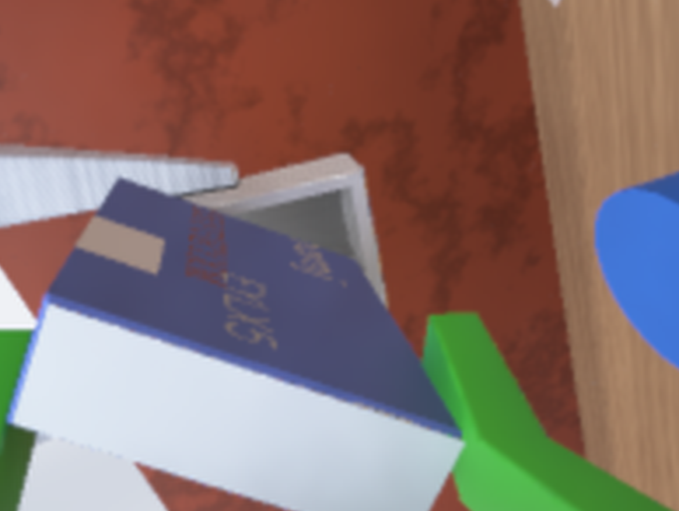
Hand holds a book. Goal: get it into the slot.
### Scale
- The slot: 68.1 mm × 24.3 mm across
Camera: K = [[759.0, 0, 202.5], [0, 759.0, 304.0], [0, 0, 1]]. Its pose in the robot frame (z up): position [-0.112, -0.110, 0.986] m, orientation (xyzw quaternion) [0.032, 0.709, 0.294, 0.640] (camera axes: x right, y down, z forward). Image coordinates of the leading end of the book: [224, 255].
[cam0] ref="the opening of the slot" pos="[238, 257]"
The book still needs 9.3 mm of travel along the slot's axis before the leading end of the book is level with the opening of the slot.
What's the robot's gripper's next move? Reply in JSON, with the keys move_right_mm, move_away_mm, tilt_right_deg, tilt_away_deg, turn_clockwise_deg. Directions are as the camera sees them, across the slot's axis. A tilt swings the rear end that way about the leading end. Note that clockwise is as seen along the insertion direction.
{"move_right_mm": 3.7, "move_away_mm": 3.3, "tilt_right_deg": -1, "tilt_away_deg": -1, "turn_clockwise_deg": -34}

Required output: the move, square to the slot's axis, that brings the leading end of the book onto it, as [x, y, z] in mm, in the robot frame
[-0.8, 4.4, -2.1]

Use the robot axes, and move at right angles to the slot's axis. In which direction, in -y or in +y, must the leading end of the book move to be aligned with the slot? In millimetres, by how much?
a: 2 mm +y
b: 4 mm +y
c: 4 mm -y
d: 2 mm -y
b

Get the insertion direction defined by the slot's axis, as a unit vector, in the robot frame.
[0.98, 0.10, -0.18]

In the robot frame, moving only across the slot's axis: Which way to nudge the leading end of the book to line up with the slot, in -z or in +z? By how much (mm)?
2 mm -z

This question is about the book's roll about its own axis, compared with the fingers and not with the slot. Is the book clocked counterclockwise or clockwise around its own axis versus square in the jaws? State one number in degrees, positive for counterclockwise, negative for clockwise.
-22

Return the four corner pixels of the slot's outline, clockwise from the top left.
[109, 244], [350, 186], [366, 270], [133, 324]

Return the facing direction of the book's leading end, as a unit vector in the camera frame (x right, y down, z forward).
[0.01, -0.34, 0.94]

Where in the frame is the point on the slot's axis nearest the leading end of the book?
[239, 266]
